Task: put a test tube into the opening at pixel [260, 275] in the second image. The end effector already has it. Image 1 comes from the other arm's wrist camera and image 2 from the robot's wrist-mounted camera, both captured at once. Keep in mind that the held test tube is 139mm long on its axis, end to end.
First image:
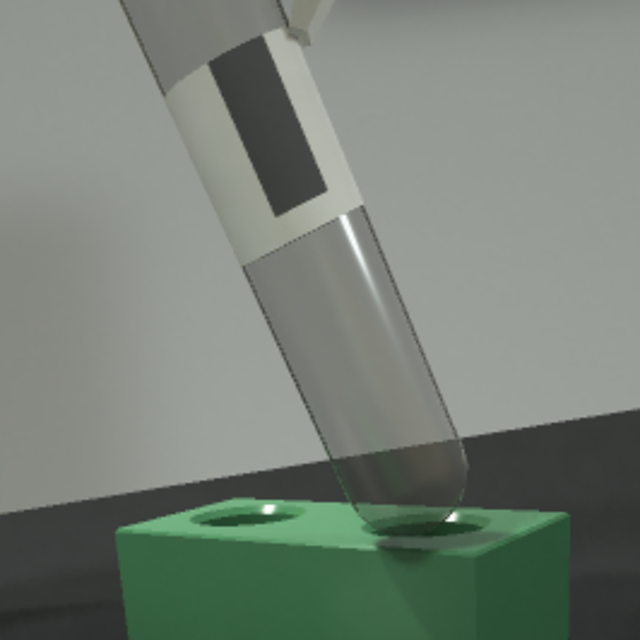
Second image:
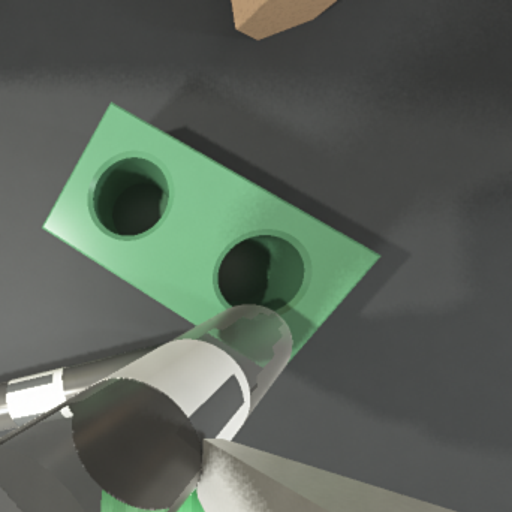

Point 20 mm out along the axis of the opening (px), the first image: (423, 444)
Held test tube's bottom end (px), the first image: (428, 528)
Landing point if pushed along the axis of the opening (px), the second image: (254, 335)
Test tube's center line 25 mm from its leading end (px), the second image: (237, 352)
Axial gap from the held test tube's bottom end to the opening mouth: 3.2 mm
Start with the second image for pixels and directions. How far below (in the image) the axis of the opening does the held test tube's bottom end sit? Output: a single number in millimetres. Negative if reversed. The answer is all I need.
22.7
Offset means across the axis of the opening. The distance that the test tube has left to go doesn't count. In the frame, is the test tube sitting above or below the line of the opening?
Below
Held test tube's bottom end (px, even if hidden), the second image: (255, 336)
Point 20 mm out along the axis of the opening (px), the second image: (271, 277)
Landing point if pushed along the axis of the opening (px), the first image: (429, 541)
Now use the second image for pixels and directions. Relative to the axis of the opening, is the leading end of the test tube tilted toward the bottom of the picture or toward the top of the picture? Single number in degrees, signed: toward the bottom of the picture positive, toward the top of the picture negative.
-5
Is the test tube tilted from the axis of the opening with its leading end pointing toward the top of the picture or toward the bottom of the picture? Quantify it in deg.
Up, 5 degrees
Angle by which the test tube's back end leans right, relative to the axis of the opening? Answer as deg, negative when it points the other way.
-21
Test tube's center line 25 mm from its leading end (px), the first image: (386, 429)
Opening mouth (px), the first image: (426, 524)
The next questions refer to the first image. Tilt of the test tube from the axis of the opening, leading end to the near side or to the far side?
Far side
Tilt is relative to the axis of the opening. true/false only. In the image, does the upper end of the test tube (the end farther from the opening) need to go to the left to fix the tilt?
false
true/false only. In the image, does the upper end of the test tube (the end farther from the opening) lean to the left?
true
